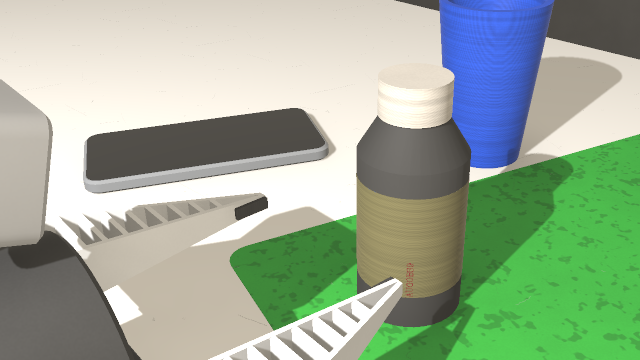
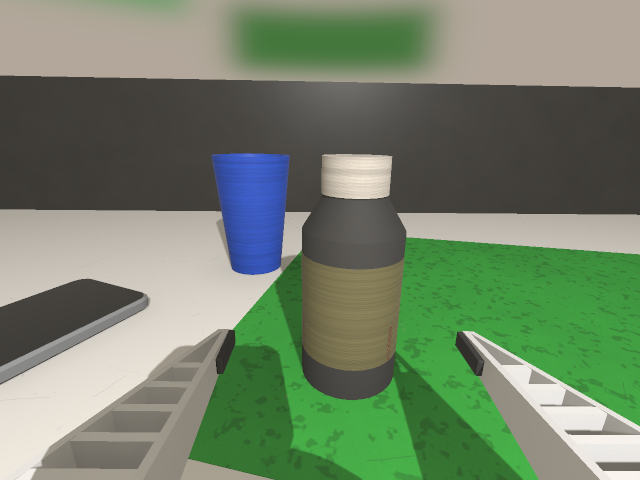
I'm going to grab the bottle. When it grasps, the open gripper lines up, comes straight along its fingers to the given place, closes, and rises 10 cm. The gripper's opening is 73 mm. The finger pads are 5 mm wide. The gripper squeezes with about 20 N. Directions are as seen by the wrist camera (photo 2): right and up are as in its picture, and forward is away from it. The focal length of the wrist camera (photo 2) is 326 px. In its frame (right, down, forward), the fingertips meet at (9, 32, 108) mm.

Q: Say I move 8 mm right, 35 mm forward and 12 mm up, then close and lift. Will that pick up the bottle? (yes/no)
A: yes

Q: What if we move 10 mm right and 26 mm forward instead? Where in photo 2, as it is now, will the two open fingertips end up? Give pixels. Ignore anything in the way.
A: (277, 317) and (454, 318)

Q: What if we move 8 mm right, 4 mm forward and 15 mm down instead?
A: (261, 377) and (473, 378)

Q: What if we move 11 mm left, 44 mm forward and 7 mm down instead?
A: (237, 322) and (393, 323)

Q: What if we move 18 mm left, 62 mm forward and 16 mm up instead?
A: (232, 270) and (372, 271)
